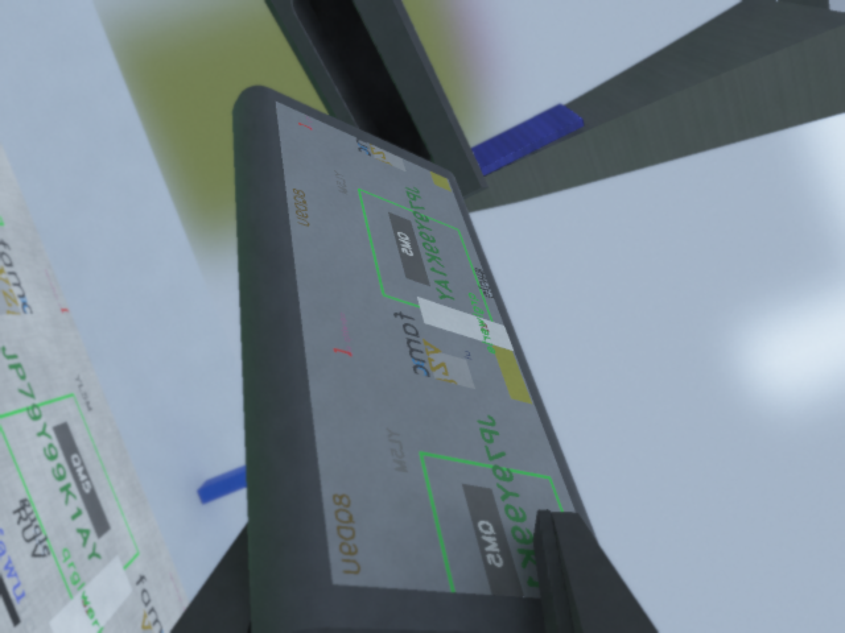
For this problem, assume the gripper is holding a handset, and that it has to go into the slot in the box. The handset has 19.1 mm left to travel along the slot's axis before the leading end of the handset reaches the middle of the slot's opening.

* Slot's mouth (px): (367, 89)
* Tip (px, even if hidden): (351, 149)
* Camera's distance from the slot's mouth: 16.3 cm
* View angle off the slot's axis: 13°
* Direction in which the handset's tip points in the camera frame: [-0.20, -0.72, 0.67]
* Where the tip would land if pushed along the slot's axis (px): (351, 122)

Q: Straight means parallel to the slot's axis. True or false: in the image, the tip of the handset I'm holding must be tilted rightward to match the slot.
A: True

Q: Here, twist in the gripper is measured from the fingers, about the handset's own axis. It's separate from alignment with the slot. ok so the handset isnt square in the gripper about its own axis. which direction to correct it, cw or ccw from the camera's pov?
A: ccw

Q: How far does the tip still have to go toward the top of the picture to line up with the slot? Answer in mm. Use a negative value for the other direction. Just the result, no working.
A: 7.1

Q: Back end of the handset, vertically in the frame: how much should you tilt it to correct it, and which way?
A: 16°, up

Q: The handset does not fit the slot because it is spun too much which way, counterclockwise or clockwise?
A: counterclockwise

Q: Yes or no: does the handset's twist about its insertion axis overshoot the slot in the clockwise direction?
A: No

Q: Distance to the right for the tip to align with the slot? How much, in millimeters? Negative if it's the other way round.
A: 3.8

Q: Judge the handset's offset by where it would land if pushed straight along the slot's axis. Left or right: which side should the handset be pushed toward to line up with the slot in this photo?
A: right
